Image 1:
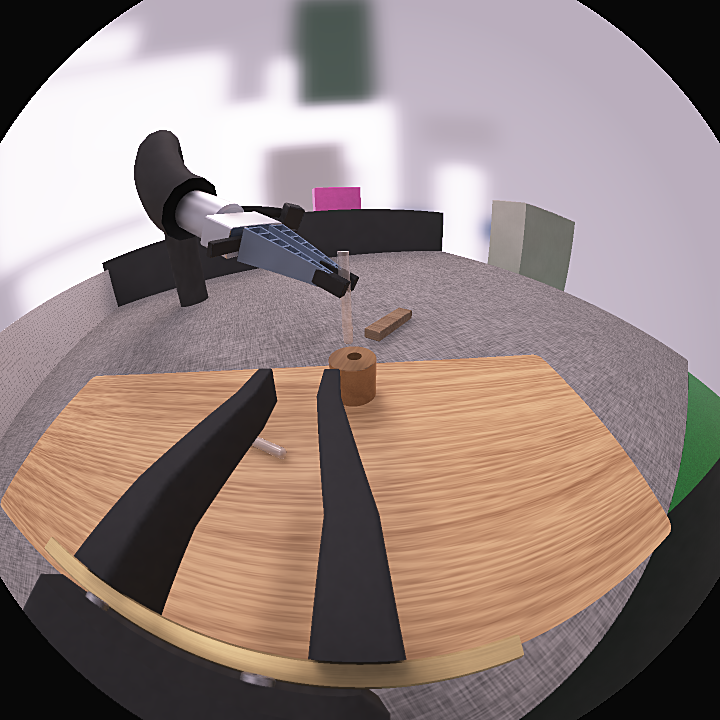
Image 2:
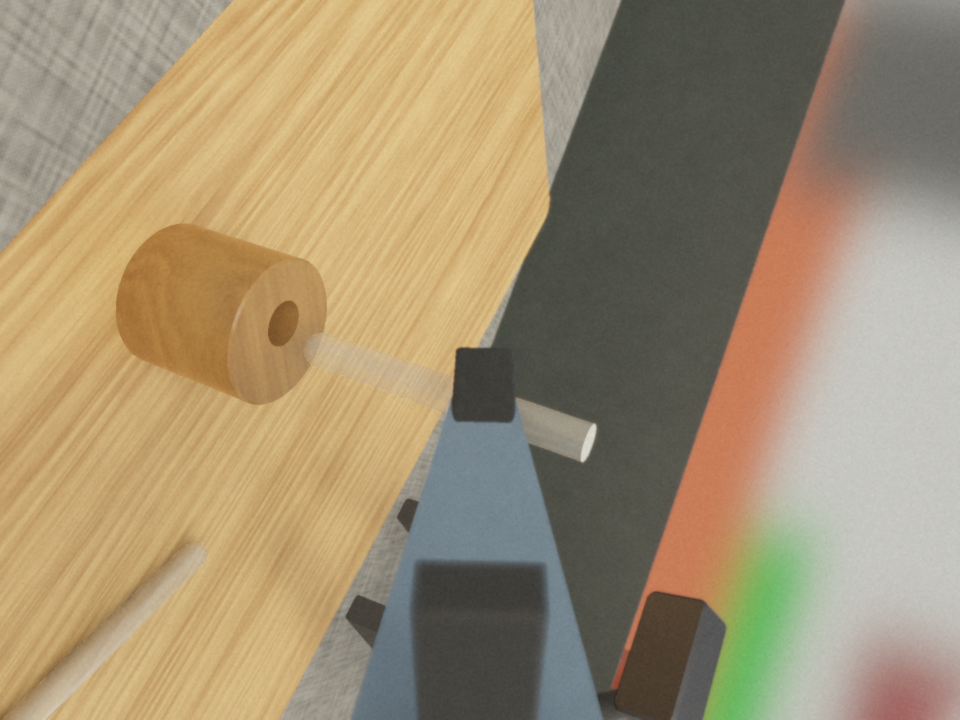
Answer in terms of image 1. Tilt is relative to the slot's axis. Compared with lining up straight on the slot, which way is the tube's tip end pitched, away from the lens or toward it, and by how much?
Toward the lens, 3°
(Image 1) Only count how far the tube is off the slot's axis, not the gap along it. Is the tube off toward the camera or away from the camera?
away from the camera
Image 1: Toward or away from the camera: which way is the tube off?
Away from the camera
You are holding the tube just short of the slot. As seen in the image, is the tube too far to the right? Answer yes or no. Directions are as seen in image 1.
No
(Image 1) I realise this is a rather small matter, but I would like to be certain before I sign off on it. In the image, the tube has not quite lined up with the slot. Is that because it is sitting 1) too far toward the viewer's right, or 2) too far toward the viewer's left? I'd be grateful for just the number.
2
